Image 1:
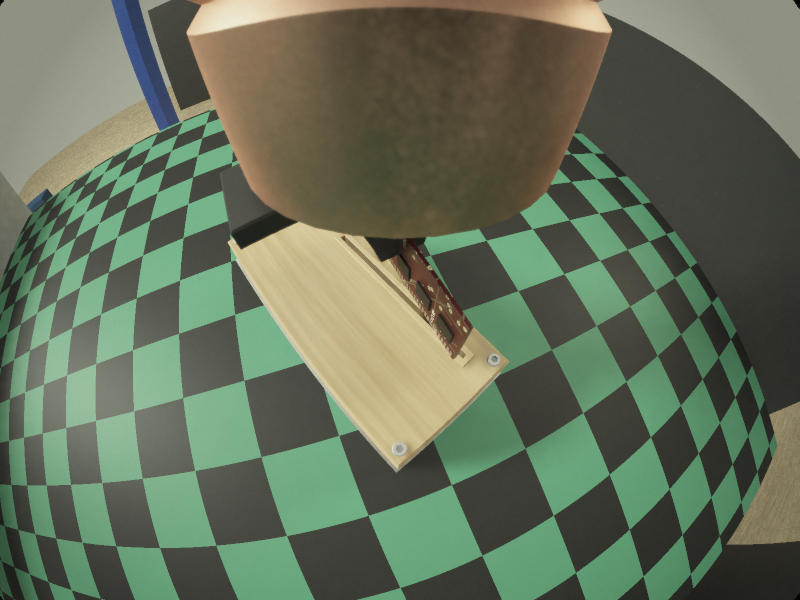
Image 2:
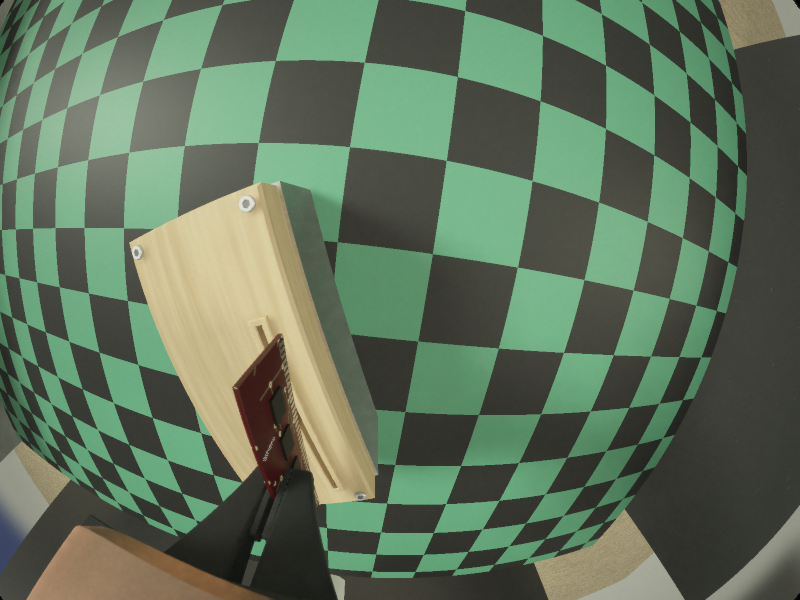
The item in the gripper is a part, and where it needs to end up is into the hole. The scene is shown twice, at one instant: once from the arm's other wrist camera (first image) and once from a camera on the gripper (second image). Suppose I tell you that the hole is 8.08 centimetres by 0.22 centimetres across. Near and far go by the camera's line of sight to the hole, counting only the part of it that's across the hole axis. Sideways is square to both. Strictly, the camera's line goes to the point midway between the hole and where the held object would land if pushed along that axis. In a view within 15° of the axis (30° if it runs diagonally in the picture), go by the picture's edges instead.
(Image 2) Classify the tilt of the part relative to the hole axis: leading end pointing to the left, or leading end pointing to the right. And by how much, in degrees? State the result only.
right, 3 degrees
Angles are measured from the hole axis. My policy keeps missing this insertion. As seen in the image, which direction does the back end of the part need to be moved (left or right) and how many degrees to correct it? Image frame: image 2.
Right, 3 degrees
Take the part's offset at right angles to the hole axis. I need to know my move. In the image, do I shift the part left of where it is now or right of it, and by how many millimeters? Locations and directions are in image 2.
Left of it, 1.5 mm
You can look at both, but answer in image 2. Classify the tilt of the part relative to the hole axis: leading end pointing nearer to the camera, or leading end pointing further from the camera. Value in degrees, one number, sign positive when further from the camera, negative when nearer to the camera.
-2
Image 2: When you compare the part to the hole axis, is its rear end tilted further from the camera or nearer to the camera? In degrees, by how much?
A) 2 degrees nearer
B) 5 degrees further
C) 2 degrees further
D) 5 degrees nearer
C
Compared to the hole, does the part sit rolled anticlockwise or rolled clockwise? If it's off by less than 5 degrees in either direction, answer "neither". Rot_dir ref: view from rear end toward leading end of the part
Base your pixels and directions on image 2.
clockwise
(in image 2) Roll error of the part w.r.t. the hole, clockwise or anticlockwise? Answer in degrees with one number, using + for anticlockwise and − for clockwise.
-13
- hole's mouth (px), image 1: (397, 289)
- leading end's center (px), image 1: (401, 276)
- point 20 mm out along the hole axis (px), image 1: (399, 262)
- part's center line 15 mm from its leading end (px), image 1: (401, 255)
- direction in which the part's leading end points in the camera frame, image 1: [0.01, 0.45, 0.89]
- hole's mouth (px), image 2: (300, 423)
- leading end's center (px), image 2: (300, 436)
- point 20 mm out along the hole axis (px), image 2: (288, 459)
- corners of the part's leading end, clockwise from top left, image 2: (279, 338), (284, 338), (318, 499), (315, 499)
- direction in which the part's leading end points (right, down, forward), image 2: [0.00, -0.30, 0.95]
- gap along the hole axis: 8.5 mm
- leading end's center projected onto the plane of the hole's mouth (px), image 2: (304, 421)
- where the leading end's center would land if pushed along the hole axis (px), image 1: (400, 287)
